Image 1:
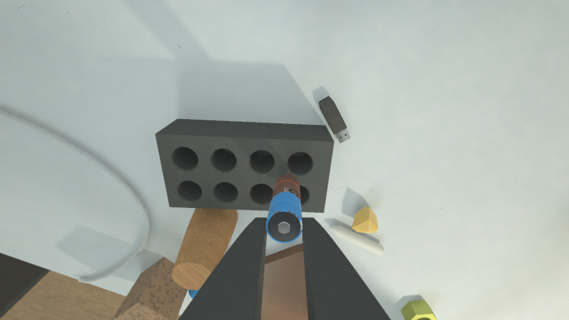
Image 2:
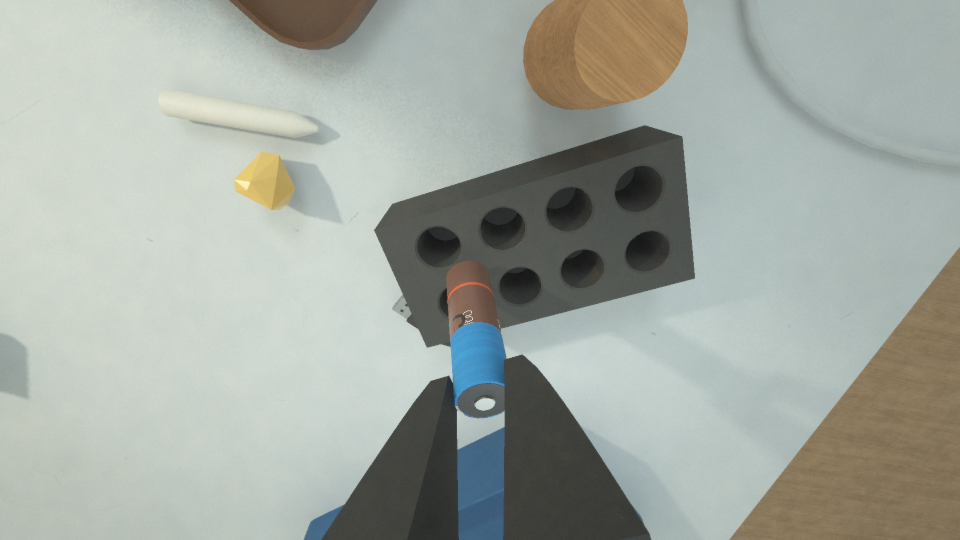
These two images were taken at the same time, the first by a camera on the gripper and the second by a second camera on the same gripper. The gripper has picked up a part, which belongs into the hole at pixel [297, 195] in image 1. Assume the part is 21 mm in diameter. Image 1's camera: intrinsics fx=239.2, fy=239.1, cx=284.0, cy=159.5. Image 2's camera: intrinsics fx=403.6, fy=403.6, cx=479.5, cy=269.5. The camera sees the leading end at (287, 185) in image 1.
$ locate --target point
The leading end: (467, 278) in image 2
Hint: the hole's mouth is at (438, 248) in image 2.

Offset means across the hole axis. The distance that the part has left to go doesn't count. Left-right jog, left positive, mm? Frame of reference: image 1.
-8.4 mm

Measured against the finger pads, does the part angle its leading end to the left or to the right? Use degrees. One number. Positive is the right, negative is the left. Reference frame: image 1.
2

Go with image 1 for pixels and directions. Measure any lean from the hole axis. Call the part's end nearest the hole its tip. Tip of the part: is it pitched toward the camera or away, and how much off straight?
Away, 12°

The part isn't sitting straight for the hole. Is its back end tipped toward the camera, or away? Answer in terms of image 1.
Toward

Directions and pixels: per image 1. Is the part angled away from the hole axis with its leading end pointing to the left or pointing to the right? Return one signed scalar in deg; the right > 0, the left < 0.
1

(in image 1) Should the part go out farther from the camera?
Yes

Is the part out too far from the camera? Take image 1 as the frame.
No
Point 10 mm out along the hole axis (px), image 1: (297, 202)
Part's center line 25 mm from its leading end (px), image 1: (286, 196)
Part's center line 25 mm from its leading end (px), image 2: (472, 313)
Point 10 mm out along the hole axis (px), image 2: (436, 256)
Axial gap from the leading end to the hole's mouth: 0.0084 m
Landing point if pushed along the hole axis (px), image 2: (468, 270)
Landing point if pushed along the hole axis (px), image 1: (287, 180)

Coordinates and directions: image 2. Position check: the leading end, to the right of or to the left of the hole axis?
Right

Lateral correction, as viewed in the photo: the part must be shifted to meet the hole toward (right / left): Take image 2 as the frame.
Left
